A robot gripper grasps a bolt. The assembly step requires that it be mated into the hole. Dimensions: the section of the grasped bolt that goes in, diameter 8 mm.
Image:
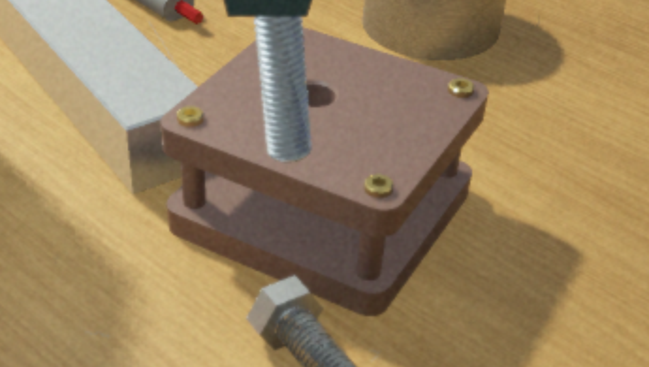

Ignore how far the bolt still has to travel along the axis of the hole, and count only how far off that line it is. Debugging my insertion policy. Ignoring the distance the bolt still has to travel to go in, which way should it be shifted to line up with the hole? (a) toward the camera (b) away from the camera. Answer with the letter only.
b
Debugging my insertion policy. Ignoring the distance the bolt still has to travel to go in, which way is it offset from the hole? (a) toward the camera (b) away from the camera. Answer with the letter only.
a
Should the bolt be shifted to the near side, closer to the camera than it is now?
No
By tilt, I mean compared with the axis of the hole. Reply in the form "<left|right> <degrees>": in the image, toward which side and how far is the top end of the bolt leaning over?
left 6
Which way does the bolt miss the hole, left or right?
left
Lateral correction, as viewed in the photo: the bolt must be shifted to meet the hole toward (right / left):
Right
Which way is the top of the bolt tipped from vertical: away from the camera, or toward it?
away
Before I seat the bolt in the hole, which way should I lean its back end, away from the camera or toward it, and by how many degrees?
Toward the camera, by 4 degrees.
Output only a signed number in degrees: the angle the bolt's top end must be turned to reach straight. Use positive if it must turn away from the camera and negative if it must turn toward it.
-4
